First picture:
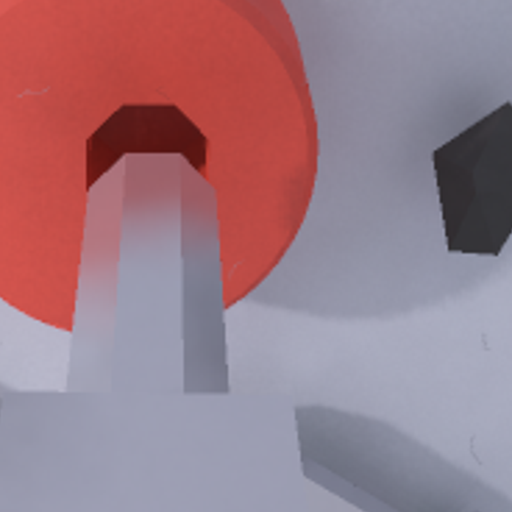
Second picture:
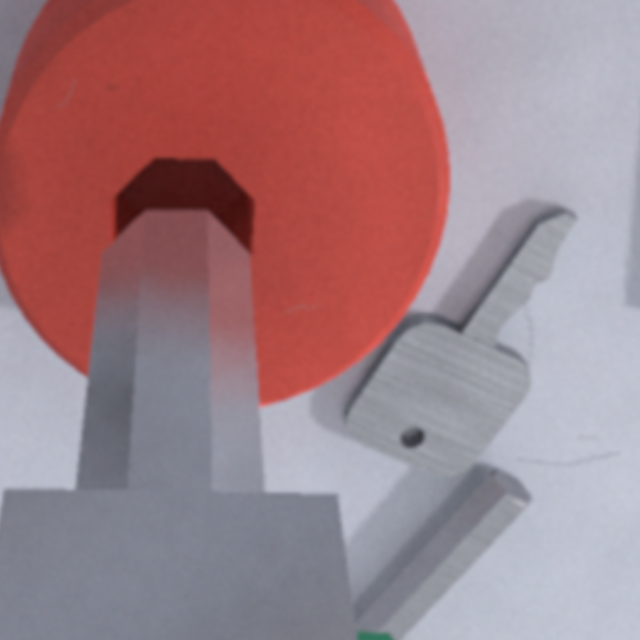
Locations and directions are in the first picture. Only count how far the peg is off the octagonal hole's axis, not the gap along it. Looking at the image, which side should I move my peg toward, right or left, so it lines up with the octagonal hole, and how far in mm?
Left, 0.8 mm
